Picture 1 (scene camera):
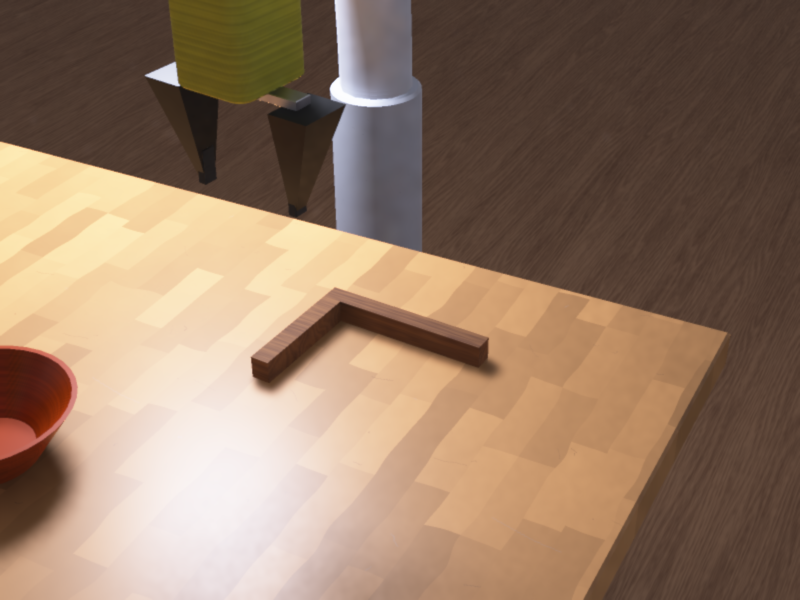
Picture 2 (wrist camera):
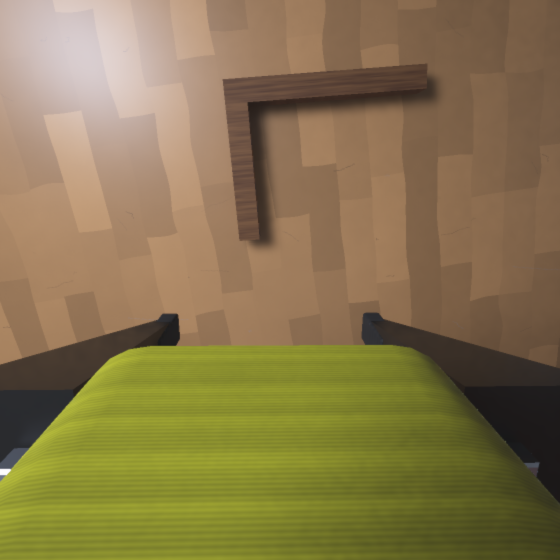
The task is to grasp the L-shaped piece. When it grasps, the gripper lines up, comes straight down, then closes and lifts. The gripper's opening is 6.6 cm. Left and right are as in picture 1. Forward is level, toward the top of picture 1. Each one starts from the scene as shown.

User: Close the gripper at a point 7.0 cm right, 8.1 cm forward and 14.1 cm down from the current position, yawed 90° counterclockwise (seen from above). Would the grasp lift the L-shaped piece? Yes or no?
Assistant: Yes

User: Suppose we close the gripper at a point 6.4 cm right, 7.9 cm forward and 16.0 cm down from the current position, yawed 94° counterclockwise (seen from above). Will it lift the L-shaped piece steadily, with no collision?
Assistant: No

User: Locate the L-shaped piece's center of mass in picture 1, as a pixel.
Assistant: (361, 331)

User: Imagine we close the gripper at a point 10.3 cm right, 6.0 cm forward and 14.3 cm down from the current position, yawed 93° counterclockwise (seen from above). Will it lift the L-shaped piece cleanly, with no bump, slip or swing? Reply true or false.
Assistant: true

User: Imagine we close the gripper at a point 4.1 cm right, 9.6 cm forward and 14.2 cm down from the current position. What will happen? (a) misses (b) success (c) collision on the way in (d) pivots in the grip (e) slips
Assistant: c

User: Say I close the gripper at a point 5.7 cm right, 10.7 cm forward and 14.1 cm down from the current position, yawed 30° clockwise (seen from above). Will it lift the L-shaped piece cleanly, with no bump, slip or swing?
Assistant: No
